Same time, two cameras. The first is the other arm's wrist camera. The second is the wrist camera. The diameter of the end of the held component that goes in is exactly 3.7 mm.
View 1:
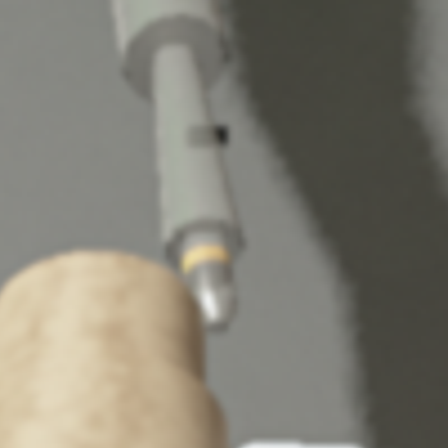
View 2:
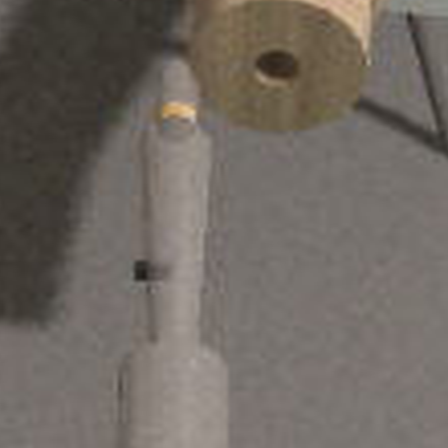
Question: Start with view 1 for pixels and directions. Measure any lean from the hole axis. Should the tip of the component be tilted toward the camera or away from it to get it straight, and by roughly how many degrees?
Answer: Away from the camera, 2.7°

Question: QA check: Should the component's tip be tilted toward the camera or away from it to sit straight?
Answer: The tip should be tilted 2.7° away from the camera.

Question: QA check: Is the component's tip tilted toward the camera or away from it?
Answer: The tip is tilted 2.7° toward the camera.

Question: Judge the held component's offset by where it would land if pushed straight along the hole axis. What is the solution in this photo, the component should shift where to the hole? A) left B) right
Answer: A

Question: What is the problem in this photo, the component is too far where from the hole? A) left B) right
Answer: B

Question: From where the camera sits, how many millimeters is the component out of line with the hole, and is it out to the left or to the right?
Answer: 9.2 mm, to the right

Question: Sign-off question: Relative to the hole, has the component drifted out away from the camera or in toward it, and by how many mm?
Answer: Out away from the camera, 0.8 mm

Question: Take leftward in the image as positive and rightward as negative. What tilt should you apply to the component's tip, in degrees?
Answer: 4.7°

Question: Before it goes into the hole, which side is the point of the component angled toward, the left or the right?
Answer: It's angled toward the right.

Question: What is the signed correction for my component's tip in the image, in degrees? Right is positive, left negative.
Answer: -4.7°
